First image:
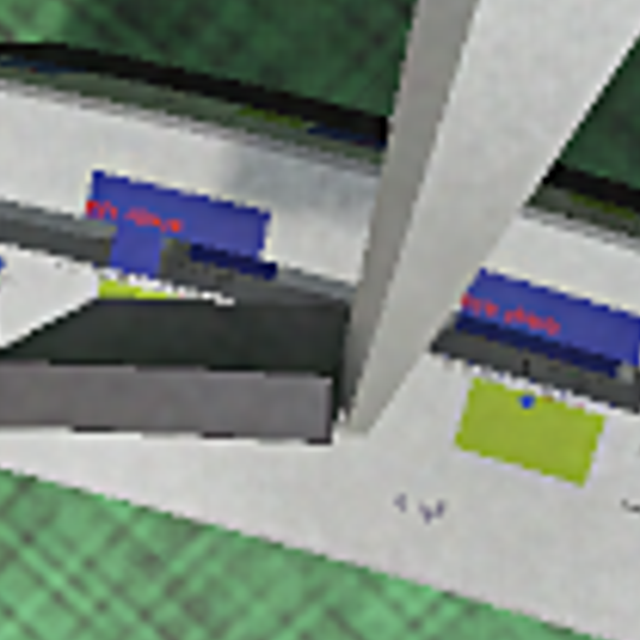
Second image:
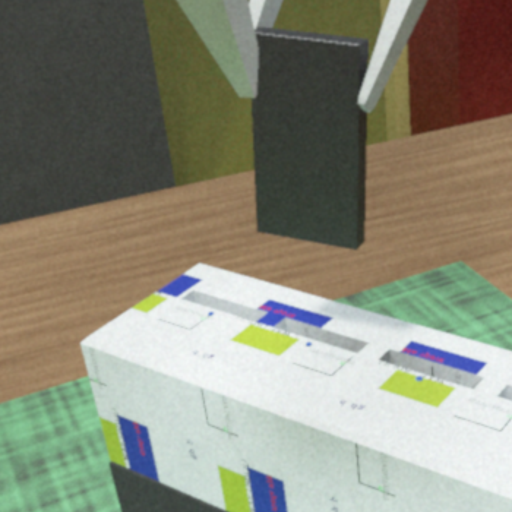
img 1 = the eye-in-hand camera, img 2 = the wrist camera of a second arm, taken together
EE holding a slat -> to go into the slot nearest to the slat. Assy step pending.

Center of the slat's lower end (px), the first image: (226, 325)
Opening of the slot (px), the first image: (269, 285)
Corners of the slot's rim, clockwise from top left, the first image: (164, 235), (385, 292), (373, 337), (154, 280)
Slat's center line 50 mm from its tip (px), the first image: (163, 388)
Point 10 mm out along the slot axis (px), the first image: (257, 296)
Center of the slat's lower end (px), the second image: (310, 237)
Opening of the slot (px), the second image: (320, 335)
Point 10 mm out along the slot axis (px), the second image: (317, 306)
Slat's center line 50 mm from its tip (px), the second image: (308, 62)
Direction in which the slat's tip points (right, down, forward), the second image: [-0.01, 0.85, 0.52]
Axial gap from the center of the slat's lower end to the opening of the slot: 33.3 mm
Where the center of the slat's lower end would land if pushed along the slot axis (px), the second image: (320, 335)
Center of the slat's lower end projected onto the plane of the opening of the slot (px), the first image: (268, 286)
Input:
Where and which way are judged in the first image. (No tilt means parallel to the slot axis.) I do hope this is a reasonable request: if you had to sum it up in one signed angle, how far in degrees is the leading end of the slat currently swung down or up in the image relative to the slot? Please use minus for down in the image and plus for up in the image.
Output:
-3.2°
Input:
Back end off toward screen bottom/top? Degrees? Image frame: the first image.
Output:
Toward screen top, 3.2°
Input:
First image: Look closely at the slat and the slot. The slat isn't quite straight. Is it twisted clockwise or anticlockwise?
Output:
anticlockwise
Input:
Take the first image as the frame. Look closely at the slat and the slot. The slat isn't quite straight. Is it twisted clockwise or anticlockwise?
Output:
anticlockwise
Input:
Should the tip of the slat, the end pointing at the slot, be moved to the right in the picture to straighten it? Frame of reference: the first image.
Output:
Yes
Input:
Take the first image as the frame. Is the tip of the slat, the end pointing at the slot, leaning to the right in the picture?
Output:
No
